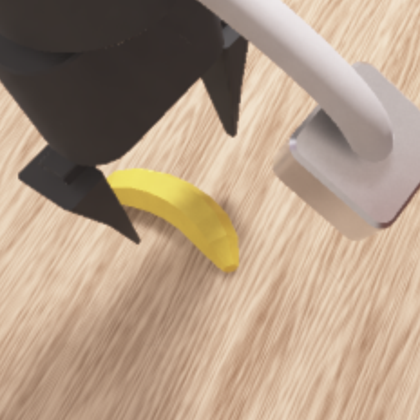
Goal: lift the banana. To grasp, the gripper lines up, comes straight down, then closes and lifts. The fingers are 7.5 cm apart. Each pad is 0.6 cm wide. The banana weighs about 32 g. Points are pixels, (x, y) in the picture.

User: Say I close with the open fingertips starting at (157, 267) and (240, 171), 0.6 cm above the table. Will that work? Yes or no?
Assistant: Yes
